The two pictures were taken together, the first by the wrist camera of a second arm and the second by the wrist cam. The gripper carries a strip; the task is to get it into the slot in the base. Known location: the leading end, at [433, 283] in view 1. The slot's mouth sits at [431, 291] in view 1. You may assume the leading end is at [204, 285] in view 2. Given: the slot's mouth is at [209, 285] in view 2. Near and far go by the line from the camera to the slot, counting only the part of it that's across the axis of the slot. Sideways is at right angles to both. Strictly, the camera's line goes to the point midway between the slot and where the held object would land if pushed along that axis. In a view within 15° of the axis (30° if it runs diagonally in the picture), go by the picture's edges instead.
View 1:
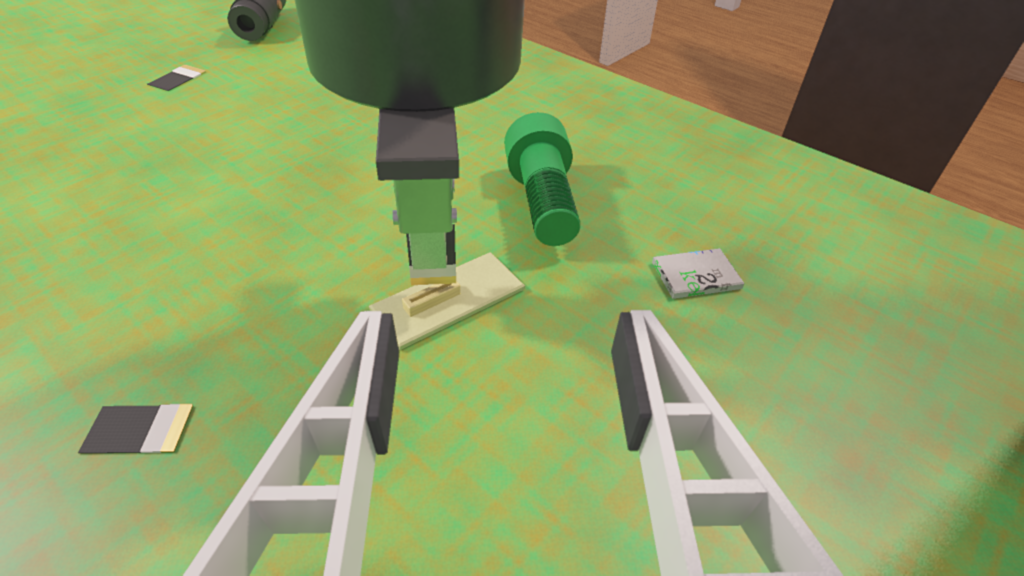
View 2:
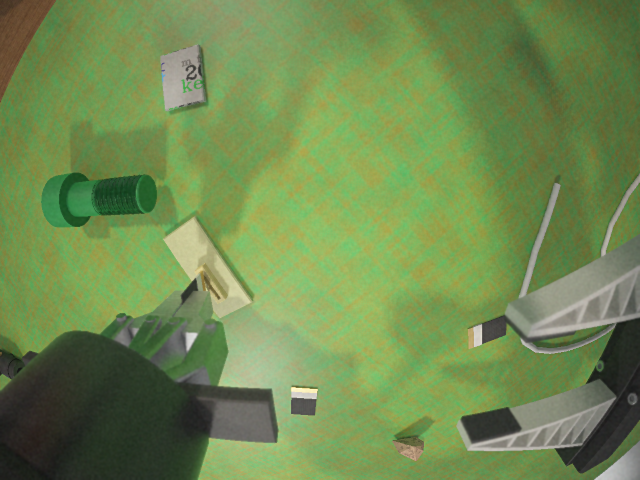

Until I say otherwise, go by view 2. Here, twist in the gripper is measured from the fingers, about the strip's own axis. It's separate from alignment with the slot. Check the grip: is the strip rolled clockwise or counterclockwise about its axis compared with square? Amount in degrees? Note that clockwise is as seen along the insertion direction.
0°
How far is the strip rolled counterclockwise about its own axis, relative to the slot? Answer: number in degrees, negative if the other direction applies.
-29
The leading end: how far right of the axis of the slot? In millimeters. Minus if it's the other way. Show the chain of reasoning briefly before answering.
Leading end at [204, 285], slot at [209, 285]
Gap along the axis ≈ 1.7 mm
Pushed straight in, it lands at [205, 283]
Its miss has a component of 4.7 px left
Scale that way ≈ 1.85 px/mm
Offset = 4.7 / 1.85 = 2.5 mm
Answer: -2.5
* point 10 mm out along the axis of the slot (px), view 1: [429, 272]
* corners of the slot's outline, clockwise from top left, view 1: [409, 299], [450, 280], [452, 283], [411, 302]
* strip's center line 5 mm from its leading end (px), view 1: [433, 274]
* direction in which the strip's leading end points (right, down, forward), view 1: [-0.05, 0.69, 0.72]
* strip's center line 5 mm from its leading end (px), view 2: [201, 289]
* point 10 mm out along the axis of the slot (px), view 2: [203, 294]
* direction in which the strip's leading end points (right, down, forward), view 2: [-0.01, -0.28, 0.96]
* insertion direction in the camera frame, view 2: [0.02, -0.30, 0.95]
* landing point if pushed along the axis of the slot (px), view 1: [434, 286]
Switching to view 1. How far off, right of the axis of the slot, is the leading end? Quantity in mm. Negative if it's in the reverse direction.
1.2
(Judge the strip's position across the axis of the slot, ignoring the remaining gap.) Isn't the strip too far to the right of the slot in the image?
Yes
